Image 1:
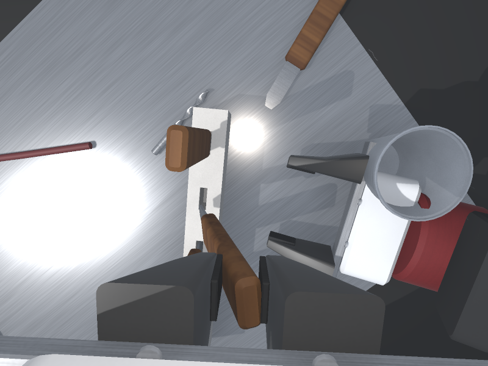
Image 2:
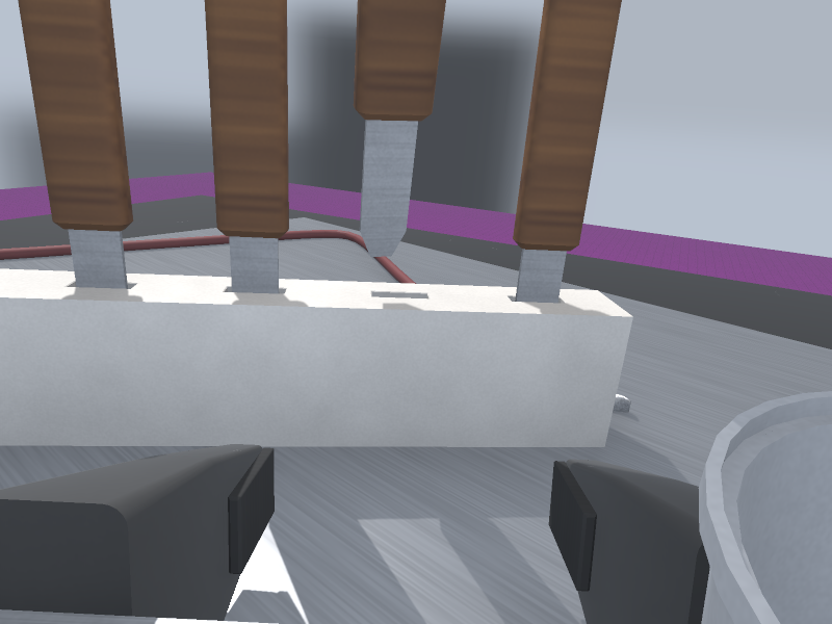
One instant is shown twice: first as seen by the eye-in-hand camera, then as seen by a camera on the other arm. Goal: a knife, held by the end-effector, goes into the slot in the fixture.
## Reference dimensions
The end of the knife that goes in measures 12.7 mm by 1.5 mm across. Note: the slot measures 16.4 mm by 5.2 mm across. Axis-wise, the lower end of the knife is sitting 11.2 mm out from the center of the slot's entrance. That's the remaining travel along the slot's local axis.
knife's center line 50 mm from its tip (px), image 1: (212, 235)
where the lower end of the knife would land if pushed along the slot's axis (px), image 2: (378, 294)
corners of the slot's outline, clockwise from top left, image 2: (371, 291), (427, 292), (429, 298), (372, 296)
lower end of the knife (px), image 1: (199, 210)

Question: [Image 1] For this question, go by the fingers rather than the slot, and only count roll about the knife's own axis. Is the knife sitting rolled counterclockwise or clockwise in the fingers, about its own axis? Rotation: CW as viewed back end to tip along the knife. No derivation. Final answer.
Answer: counterclockwise
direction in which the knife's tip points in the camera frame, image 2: [-0.10, 0.79, 0.60]

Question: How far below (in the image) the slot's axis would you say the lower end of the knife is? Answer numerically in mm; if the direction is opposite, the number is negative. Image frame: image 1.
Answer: +6.1
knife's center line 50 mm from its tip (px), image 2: (396, 66)
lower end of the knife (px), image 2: (380, 255)
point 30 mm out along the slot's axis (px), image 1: (196, 208)
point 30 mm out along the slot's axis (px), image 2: (406, 189)
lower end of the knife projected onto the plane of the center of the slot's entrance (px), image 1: (202, 206)
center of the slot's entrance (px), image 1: (202, 198)

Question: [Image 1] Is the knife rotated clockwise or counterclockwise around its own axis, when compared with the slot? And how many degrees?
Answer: counterclockwise, 11°

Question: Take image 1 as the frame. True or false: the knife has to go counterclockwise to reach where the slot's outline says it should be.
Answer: False.

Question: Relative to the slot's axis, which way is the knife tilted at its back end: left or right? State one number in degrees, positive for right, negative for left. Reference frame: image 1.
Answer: +17

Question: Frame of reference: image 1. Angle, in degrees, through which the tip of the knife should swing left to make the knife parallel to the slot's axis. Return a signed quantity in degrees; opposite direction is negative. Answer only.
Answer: -17

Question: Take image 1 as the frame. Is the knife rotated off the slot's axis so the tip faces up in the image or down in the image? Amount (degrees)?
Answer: up, 1°

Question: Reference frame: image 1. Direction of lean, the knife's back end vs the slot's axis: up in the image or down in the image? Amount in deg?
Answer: down, 1°
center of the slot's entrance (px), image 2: (400, 294)
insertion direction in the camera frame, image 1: [0.02, -0.16, 0.99]

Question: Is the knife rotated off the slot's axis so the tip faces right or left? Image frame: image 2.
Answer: left
